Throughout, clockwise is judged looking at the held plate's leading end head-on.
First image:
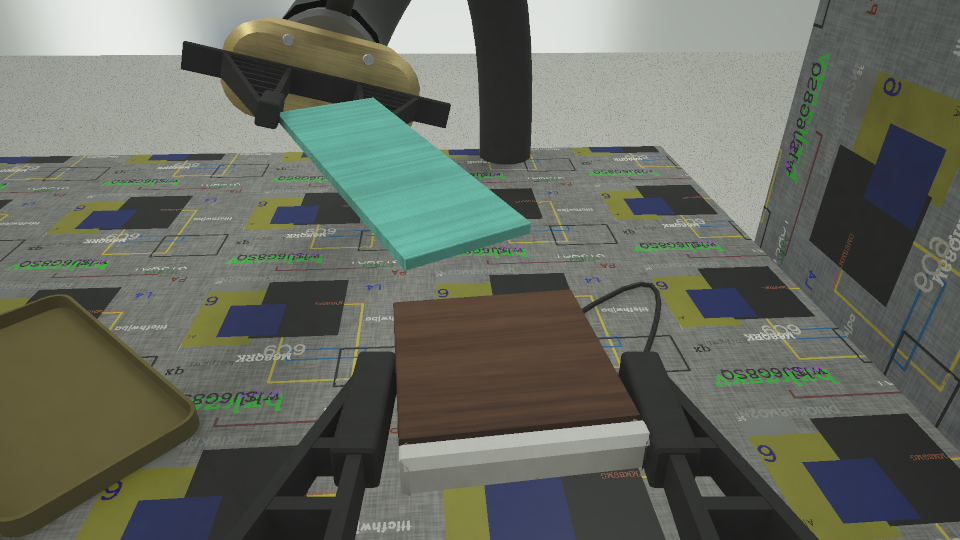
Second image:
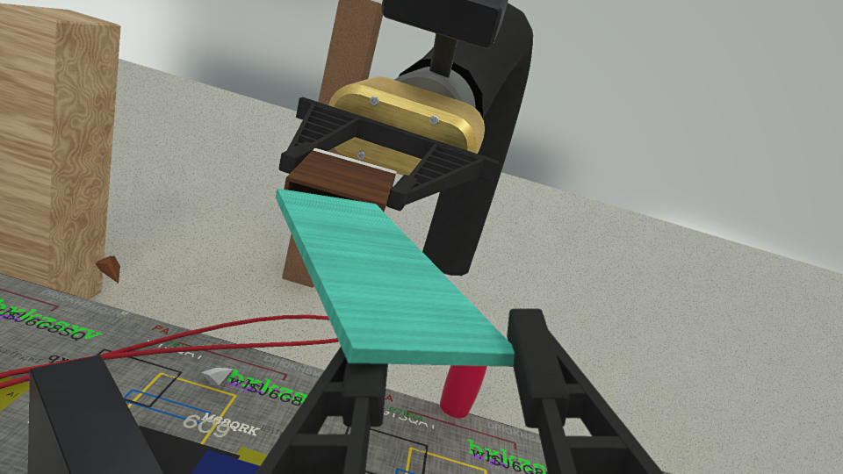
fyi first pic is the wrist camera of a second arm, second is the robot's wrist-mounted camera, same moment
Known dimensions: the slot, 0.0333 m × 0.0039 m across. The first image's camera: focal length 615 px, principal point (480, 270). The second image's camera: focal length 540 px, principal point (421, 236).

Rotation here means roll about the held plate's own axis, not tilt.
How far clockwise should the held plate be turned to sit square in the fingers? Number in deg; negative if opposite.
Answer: 15.6
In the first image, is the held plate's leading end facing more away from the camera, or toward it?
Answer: Toward
